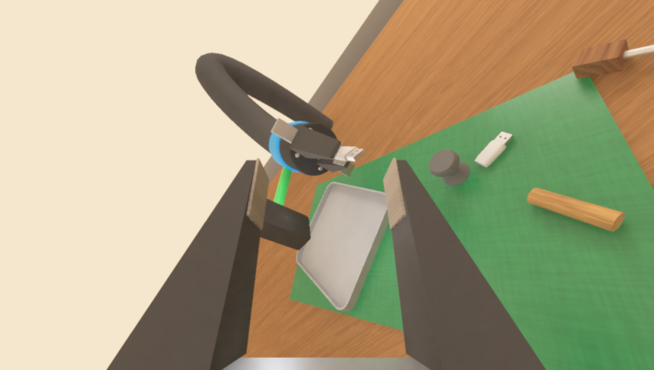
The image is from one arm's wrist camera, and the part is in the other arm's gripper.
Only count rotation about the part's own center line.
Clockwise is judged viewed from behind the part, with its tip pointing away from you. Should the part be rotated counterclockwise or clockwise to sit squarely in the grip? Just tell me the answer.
clockwise
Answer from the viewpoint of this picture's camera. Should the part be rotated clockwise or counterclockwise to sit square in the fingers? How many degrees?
counterclockwise, 27.9 degrees
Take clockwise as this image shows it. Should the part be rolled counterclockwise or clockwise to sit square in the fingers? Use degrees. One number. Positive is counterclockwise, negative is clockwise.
27.9
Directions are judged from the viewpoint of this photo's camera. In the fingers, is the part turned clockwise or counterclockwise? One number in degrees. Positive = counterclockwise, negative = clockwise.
-27.9
